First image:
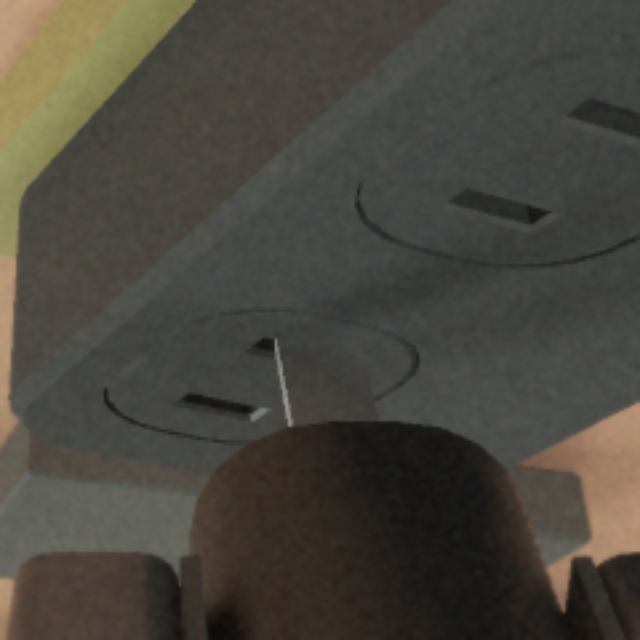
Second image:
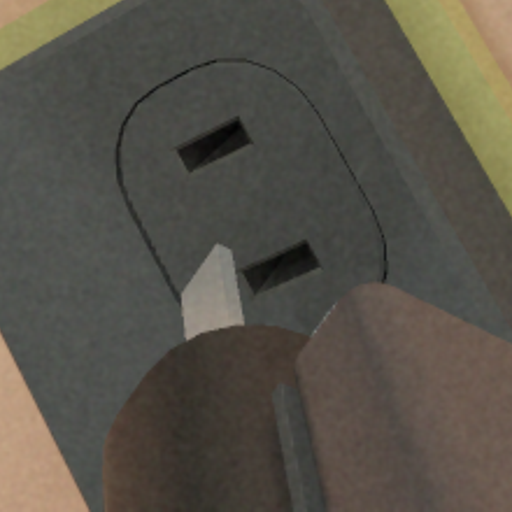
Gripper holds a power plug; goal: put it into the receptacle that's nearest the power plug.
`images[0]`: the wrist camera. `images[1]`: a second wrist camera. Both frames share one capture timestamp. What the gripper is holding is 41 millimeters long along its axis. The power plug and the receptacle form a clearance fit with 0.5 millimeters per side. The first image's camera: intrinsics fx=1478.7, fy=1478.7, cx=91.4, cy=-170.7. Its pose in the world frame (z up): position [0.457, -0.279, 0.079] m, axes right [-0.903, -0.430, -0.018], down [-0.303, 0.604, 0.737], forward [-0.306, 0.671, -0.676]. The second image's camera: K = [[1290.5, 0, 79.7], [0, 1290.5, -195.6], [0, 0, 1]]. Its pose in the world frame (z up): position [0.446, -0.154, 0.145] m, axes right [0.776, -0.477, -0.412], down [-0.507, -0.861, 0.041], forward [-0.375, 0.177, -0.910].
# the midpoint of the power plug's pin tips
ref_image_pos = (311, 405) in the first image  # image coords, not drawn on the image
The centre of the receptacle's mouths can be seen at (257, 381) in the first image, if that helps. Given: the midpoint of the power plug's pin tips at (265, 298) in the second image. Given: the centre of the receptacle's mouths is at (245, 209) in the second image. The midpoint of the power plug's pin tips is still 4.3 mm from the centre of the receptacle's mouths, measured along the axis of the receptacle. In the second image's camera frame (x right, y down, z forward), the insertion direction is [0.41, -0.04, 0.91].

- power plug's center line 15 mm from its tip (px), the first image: (341, 553)
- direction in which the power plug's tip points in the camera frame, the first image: [0.00, -0.32, 0.95]
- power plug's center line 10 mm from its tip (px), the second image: (281, 379)
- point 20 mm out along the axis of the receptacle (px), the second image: (171, 290)
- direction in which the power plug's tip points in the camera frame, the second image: [0.00, -0.32, 0.95]
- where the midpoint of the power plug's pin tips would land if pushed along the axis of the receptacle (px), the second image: (278, 280)
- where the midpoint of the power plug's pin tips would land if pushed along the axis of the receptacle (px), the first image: (306, 352)

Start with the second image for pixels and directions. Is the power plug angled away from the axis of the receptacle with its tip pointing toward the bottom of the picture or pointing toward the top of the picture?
up

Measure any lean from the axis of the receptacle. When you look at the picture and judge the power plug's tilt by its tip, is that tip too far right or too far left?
The tip is too far left.

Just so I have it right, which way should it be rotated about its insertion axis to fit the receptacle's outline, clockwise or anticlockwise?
Clockwise

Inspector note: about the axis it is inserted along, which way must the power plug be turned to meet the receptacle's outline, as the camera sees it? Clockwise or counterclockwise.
clockwise

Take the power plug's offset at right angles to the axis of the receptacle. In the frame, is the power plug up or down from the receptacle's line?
It's down from the line in the frame.

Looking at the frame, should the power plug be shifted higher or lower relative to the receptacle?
Higher

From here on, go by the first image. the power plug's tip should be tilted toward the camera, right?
yes

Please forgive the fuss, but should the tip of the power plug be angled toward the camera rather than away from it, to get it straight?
Yes
